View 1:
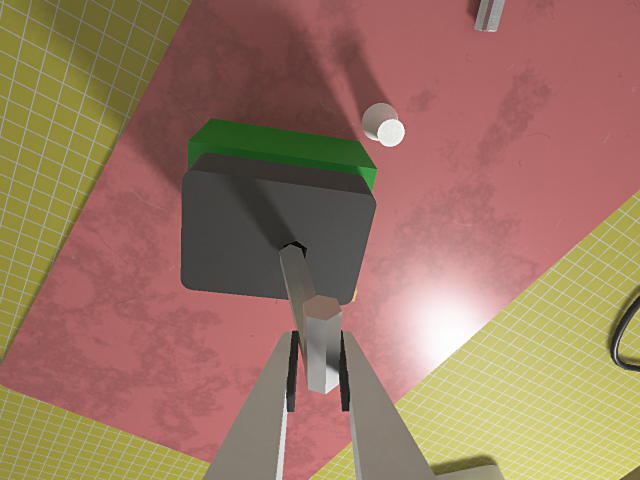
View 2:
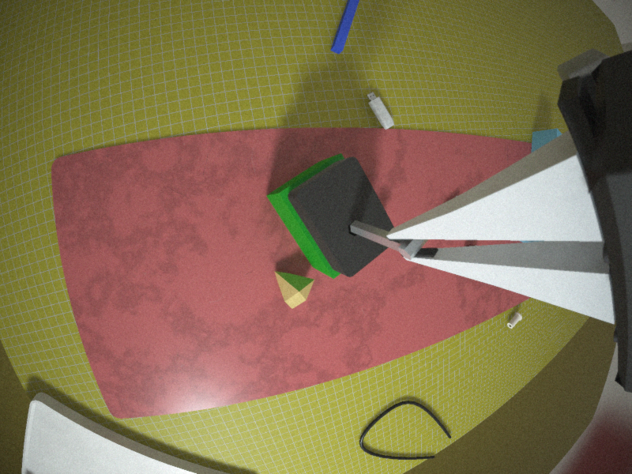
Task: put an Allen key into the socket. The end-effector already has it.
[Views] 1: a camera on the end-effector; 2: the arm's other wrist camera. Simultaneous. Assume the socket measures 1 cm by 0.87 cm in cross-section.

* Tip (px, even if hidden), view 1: (290, 254)
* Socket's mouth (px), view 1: (294, 252)
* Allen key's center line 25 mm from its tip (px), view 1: (302, 295)
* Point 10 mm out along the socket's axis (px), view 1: (294, 266)
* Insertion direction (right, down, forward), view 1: [-0.06, -0.46, 0.89]
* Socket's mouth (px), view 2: (354, 228)
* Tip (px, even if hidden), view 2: (355, 226)
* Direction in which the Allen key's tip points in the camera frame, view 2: [-0.41, -0.22, 0.89]
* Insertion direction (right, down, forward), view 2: [-0.34, -0.09, 0.94]
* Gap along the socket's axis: 2.2 mm
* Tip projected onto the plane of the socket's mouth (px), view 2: (353, 226)
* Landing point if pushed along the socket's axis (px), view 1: (290, 251)
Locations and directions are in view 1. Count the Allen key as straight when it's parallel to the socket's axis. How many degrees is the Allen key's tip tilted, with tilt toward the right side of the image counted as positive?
-8°
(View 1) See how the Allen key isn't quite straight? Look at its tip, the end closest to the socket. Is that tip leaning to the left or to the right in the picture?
Left
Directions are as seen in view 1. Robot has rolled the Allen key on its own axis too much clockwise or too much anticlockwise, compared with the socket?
anticlockwise
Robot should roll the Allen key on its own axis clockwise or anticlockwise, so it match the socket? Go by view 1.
clockwise
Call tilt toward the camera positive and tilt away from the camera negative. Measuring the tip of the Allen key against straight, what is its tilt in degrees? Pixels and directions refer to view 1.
+2°
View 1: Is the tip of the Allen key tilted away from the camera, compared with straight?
No
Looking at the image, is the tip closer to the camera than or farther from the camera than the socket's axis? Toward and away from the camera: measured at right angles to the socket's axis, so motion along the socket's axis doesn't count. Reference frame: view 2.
Closer
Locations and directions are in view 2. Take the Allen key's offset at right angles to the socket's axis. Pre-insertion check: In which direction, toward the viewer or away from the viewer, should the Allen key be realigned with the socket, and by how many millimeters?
Away from the viewer, 0.7 mm
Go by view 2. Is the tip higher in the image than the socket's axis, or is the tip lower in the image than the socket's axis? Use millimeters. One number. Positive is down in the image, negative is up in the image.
-1.4
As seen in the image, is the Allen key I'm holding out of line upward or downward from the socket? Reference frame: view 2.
upward
